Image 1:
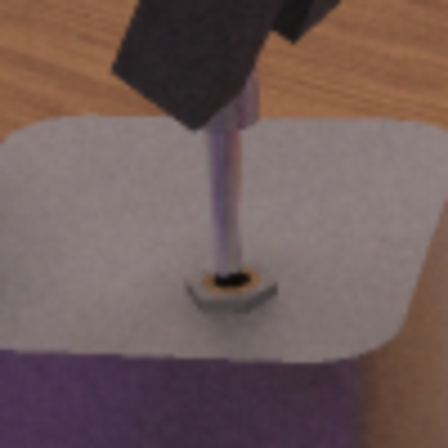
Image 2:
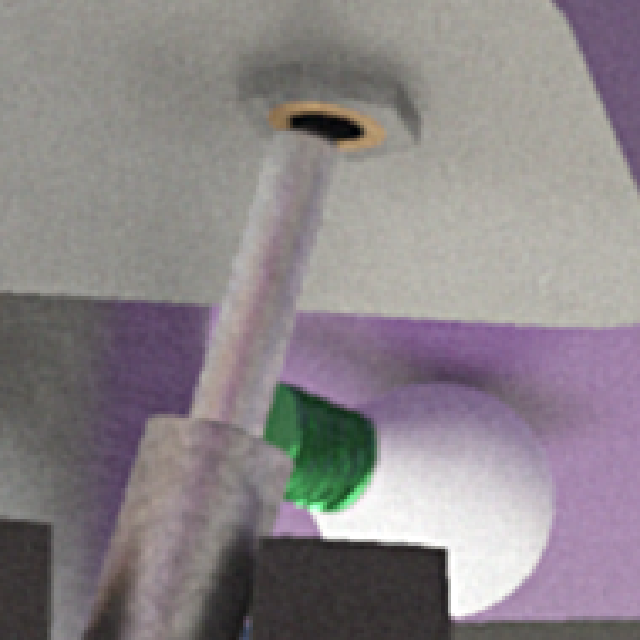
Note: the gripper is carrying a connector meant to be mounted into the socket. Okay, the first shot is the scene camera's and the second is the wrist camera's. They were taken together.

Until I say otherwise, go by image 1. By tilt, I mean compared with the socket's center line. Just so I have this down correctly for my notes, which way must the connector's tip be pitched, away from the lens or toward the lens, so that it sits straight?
Away
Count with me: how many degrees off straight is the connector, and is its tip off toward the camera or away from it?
6.1 degrees, toward the camera.
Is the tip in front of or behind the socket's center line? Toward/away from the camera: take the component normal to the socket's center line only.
behind
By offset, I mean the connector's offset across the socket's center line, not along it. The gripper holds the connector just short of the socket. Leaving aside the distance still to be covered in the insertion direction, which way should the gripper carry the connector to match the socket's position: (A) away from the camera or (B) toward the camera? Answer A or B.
B
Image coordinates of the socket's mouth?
(231,280)
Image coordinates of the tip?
(225,273)
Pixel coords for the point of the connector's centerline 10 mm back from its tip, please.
(223,189)
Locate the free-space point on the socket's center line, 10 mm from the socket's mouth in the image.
(225,200)
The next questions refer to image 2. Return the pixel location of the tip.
(310,137)
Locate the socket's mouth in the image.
(326,126)
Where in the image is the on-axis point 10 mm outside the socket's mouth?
(298,298)
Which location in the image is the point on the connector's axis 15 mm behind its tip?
(235,390)
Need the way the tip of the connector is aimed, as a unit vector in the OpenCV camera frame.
[0.26, -0.93, 0.25]
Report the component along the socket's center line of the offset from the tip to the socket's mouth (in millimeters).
0.3 mm
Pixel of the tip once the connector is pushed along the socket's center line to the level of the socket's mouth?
(311,131)
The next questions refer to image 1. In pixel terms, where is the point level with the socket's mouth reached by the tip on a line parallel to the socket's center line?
(225,275)
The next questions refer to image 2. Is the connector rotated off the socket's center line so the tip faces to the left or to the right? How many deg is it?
right, 6.7 degrees
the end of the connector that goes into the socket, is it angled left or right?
right
